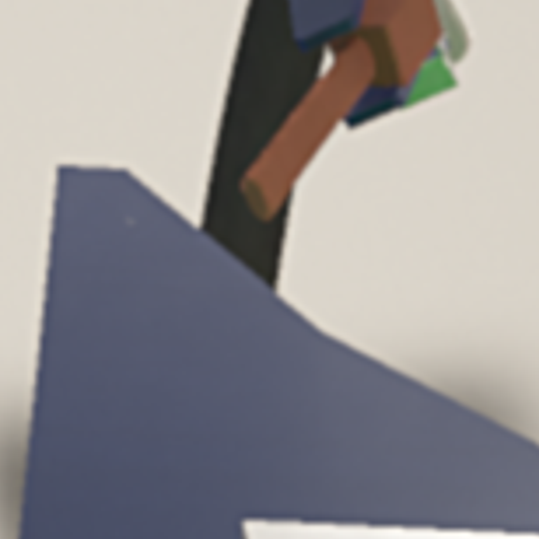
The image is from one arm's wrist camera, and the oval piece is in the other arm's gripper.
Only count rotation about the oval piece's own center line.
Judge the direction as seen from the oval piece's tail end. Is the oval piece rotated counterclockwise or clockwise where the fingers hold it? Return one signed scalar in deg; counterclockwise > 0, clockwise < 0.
13

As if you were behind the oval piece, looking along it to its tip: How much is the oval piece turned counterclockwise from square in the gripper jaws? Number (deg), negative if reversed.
13

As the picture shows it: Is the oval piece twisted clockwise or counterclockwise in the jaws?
Clockwise
